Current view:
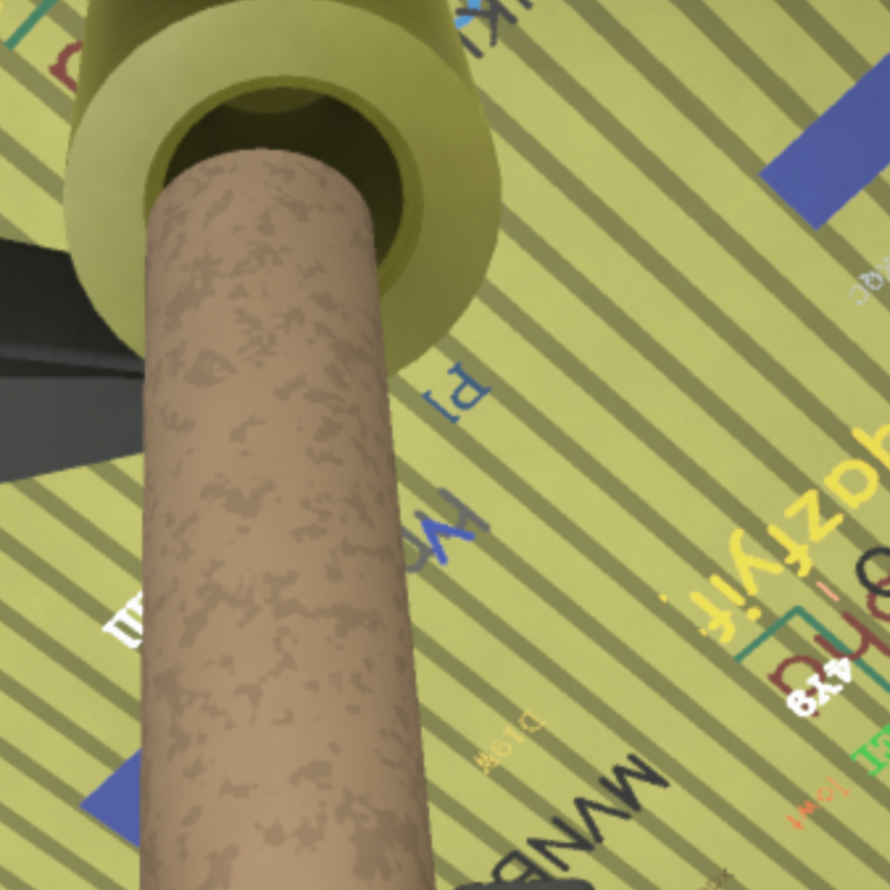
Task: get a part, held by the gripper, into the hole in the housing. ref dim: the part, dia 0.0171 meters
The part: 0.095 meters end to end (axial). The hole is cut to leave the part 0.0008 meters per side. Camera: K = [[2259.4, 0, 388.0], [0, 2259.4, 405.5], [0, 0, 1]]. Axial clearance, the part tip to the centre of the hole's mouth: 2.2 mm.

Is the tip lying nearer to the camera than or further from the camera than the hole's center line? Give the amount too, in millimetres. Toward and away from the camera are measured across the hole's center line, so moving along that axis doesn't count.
0.1 mm nearer

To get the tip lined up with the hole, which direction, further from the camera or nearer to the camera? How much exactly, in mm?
0.1 mm further

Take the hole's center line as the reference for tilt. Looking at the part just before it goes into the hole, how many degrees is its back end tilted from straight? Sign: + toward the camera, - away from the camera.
-18°

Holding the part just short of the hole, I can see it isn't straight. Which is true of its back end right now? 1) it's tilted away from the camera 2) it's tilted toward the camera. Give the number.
1
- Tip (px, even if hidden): (259, 220)
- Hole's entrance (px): (284, 209)
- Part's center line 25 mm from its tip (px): (269, 460)
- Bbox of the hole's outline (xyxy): [162, 93, 404, 318]
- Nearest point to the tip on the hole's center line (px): (285, 219)
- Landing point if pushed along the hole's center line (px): (258, 209)
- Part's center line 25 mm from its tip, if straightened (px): (268, 367)
